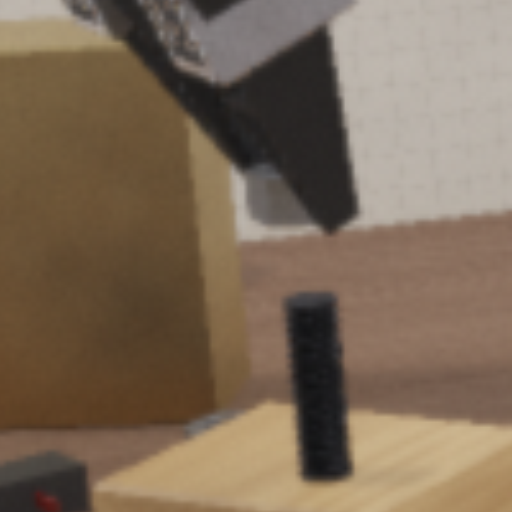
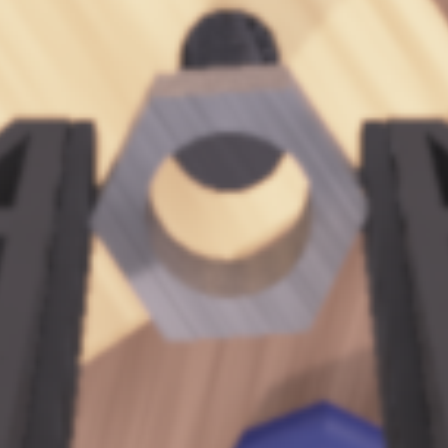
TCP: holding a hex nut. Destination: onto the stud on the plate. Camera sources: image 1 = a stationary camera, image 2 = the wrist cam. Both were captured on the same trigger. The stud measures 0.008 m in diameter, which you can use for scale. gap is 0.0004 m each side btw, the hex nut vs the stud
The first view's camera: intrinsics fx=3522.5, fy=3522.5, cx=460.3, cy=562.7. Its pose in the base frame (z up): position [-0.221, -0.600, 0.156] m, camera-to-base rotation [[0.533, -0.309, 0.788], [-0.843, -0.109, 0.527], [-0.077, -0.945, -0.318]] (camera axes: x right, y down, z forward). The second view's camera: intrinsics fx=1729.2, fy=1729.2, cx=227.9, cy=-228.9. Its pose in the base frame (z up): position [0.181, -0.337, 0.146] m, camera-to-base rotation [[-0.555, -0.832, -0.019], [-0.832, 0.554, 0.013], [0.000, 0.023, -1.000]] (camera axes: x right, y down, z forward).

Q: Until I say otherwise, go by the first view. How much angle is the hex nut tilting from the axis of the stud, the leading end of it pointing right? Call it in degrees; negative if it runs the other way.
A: 0.0
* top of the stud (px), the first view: (309, 297)
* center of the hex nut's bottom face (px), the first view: (302, 216)
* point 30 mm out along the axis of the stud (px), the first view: (289, 81)
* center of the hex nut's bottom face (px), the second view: (228, 180)
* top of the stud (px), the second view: (229, 134)
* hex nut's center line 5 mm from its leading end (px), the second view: (229, 205)
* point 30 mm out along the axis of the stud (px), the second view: (229, 288)
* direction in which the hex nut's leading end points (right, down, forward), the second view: [-0.01, -0.03, 1.00]
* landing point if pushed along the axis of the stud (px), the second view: (228, 133)
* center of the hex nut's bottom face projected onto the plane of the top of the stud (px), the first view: (309, 297)
